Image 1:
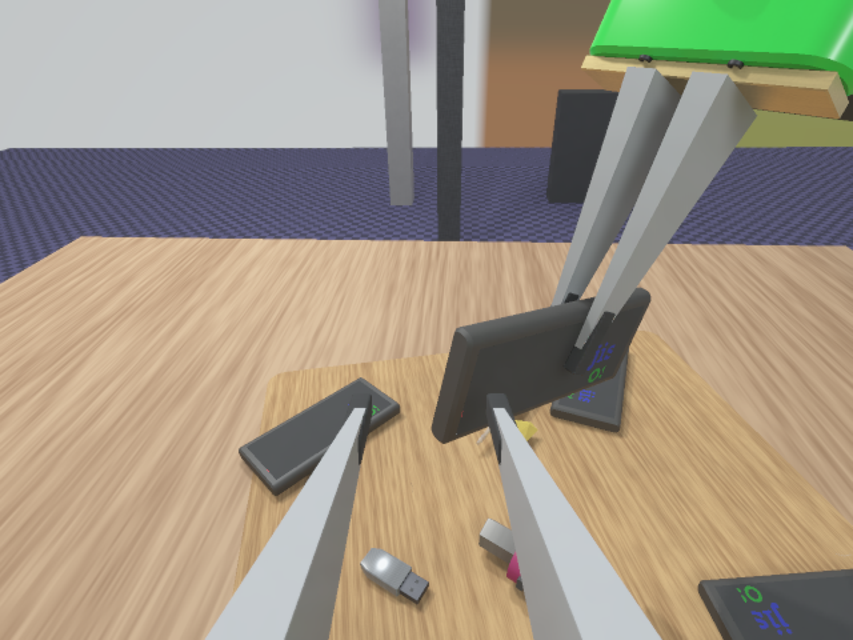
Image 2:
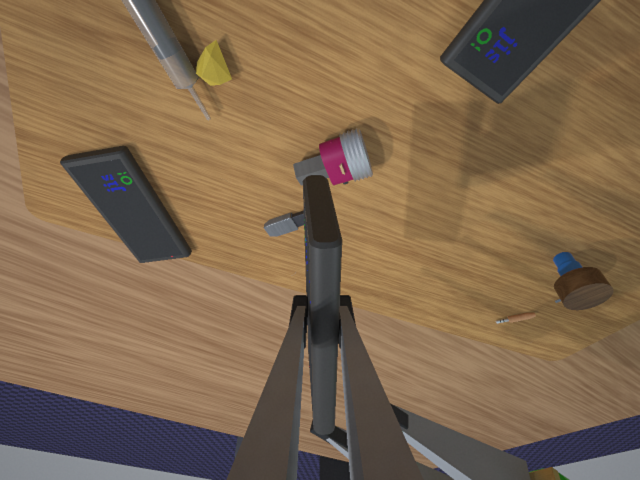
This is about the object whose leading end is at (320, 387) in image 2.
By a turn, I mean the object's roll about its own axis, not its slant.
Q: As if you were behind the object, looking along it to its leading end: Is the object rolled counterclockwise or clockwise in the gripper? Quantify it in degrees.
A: Counterclockwise, 5°

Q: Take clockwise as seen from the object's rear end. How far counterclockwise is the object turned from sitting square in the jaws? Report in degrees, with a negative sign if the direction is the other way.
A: +5

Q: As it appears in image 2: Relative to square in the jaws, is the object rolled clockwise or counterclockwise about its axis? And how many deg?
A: Counterclockwise, 5°
